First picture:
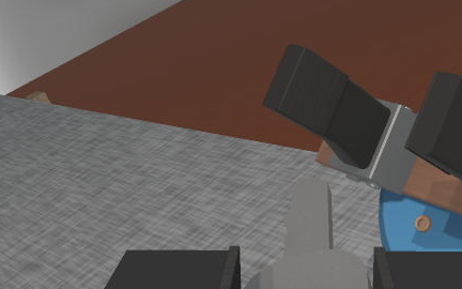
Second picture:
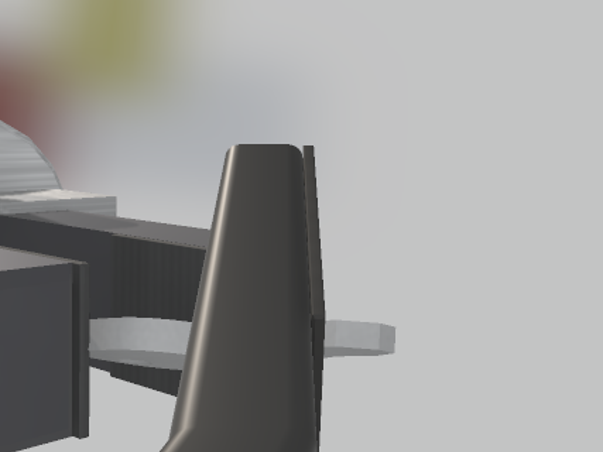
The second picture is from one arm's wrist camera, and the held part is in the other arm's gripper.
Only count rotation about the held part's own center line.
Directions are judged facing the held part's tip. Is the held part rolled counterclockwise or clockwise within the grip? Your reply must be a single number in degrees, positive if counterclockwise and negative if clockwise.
-17
